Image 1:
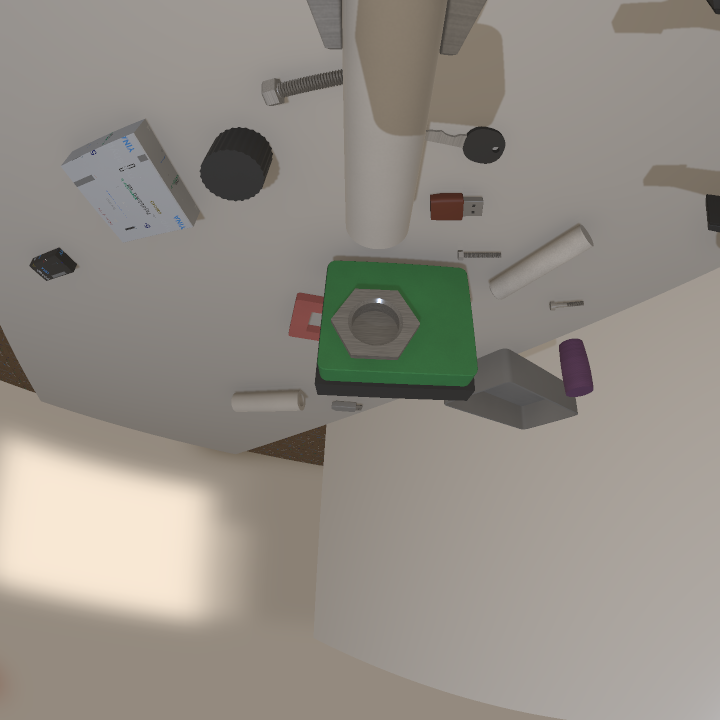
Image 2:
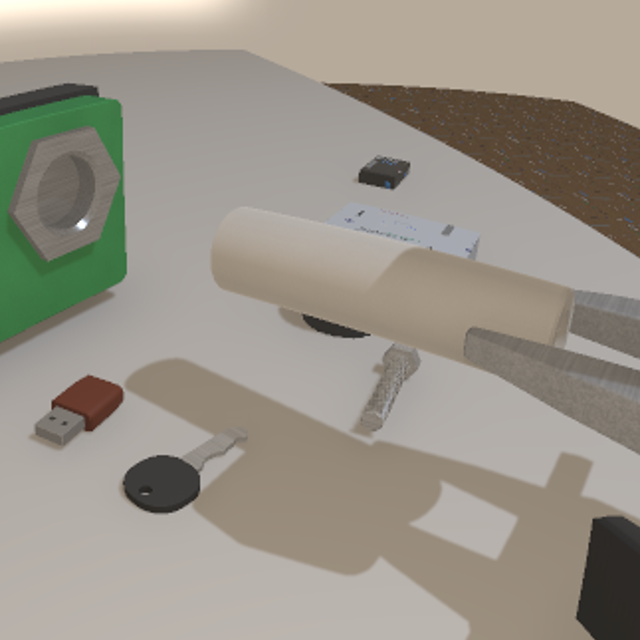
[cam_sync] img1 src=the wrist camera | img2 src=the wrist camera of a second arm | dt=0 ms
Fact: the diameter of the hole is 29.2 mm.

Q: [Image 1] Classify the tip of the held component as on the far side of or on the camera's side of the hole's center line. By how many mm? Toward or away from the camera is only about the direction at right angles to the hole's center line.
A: Far side, 3 mm
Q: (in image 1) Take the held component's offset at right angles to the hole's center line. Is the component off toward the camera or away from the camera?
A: away from the camera
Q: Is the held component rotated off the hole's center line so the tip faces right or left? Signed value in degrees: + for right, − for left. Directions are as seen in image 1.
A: 0
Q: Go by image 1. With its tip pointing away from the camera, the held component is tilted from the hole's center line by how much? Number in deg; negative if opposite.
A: 4
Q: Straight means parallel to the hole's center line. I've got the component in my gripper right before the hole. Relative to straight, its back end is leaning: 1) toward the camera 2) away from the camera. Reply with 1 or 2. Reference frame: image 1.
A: 1
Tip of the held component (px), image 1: (377, 224)
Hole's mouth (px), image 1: (375, 321)
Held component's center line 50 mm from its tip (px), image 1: (384, 132)
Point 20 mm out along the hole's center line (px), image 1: (377, 302)
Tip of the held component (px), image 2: (237, 249)
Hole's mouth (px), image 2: (70, 193)
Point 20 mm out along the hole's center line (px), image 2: (106, 204)
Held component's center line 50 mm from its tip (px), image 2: (378, 285)
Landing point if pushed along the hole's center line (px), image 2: (76, 200)
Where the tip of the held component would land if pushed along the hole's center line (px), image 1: (370, 316)
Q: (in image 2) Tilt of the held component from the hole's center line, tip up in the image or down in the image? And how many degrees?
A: Down, 3°
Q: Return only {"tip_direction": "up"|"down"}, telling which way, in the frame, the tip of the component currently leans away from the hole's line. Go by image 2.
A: {"tip_direction": "down"}
